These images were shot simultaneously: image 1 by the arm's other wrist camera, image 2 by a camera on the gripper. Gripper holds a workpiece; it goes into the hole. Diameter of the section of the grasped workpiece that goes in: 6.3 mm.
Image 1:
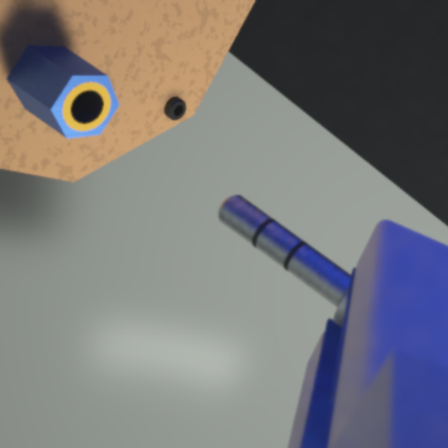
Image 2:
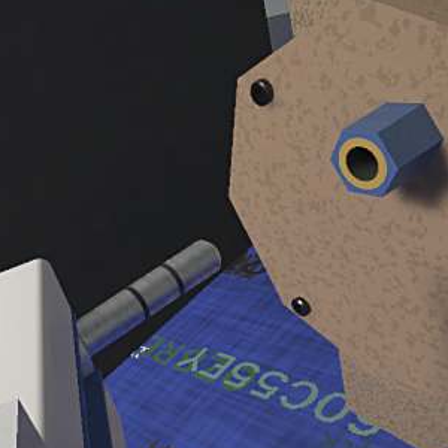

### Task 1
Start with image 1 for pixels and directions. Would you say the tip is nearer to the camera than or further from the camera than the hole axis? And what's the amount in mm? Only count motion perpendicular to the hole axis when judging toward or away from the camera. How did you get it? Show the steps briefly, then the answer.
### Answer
Image 1: tip at (227, 206), hole at (87, 107)
Image 2: tip at (211, 252), hole at (361, 164)
Let g be the gap along the axis, d the offset away from image 1's camera, and s the offset downward in image 1
s ≈ 0.4 mm
In image 1 it looks 26.1 mm out along the axis: 0.74 g + 0.68 d = 26.1
In image 2 it looks -1.2 mm across the axis (down is positive): -0.94 d - 0.35 s = -1.2
Solving: g = 34.2 mm, d = 1.1 mm
So: further, 1.1 mm
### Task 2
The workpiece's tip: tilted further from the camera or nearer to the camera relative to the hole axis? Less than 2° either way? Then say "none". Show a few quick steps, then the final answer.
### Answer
Tip at (227, 206)
20 mm back along its center line: (309, 266)
If it were straight, that would be at (311, 264)
The difference has a component of 0.8 px nearer to the camera
At about 1.64 px/mm, that's 0.8 / 1.64 = 0.5 mm
Its tail end leans asin(0.5 / 20) = 1° that way, so its tip points further from the camera
So: none
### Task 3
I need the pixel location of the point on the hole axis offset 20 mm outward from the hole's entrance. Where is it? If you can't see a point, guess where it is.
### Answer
(166, 161)
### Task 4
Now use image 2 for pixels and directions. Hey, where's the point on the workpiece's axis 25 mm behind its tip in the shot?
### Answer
(98, 328)
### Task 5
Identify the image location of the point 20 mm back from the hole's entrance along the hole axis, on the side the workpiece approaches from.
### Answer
(278, 217)
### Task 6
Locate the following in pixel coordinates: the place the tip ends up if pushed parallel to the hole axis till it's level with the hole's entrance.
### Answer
(358, 158)
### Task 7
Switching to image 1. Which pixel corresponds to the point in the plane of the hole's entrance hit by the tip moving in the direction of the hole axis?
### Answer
(90, 111)
